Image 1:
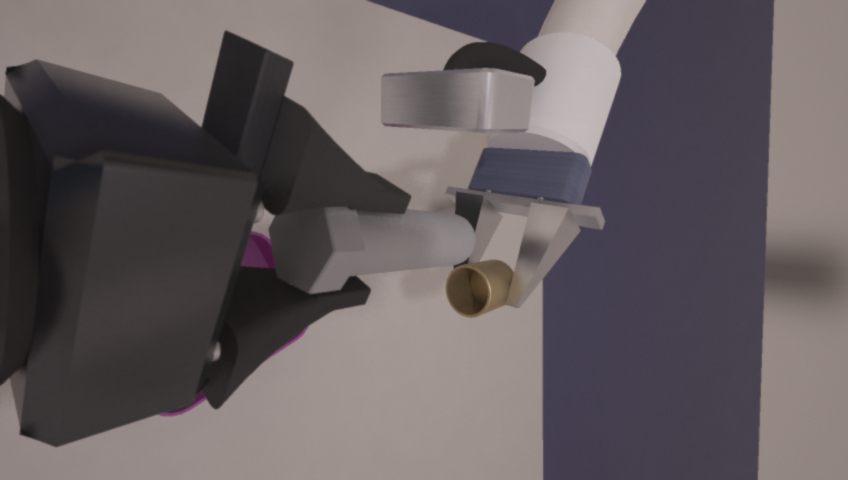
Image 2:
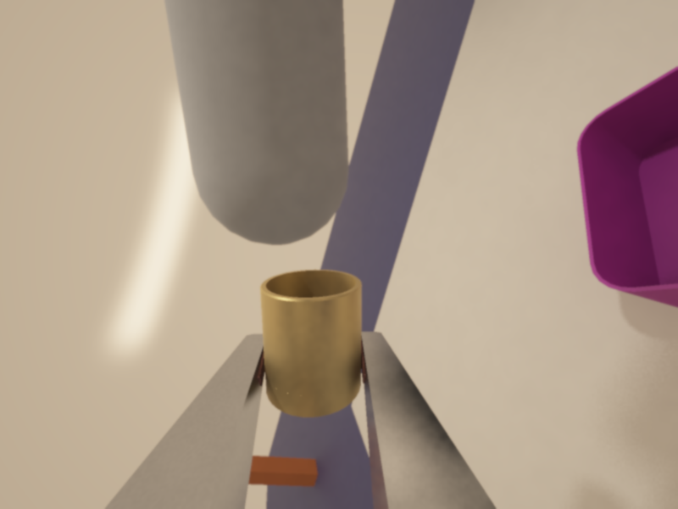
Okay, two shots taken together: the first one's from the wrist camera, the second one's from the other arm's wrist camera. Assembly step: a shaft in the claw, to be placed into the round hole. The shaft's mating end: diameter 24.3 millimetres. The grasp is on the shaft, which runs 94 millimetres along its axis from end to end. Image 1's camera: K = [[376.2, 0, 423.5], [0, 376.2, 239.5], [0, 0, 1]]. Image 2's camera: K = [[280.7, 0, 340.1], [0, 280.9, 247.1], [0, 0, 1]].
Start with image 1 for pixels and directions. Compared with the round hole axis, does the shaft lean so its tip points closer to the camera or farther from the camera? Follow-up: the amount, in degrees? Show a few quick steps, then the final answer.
If it were straight, the shaft would be seen about 33° from end-on
It's seen about 30° from end-on
Its back end leans 33 - 30 = 3° closer to the camera, so its tip points farther from the camera
Answer: Farther, 3 degrees

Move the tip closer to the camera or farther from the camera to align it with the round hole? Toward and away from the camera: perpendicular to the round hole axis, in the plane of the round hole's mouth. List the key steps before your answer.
Image 1: tip at (462, 239), round hole at (466, 291)
Image 2: tip at (281, 242), round hole at (311, 281)
Let g be the gap along the axis, d the offset away from image 1's camera, and s the offset downward in image 1
s ≈ -26.6 mm
In image 1 it looks -5.2 mm out along the axis: 0.56 g + 0.83 d + 0.1 s = -5.2
In image 2 it looks 7.1 mm out along the axis: 0.96 g + 0.1 d + 0.28 s = 7.1
Solving: g = 16.6 mm, d = -14.3 mm
Answer: Farther

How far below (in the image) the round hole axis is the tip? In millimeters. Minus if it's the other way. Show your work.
Tip at (462, 239), round hole at (466, 291)
Gap along the axis ≈ 16.7 mm
Pushed straight in, it lands at (479, 238)
Its miss has a component of 49.8 px up in the image
Scale that way ≈ 1.87 px/mm
Offset = 49.8 / 1.87 = 26.6 mm
Answer: -26.6

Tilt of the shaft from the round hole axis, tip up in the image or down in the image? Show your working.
Tip at (462, 239)
50 mm back along its center line: (396, 239)
If it were straight, that would be at (392, 246)
The difference has a component of 5.1 px up in the image
At about 2.57 px/mm, that's 5.1 / 2.57 = 2.0 mm
Its back end leans asin(2.0 / 50) = 2° that way, so its tip points down in the image
Answer: Down

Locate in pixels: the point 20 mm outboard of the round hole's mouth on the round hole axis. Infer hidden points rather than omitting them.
(445, 297)

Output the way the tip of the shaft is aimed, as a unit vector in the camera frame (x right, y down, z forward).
[0.59, 0.00, 0.81]

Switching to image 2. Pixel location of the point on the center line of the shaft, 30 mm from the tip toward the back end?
(263, 45)

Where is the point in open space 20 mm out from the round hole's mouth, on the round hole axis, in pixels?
(309, 212)

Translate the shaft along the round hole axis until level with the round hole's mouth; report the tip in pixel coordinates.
(285, 331)
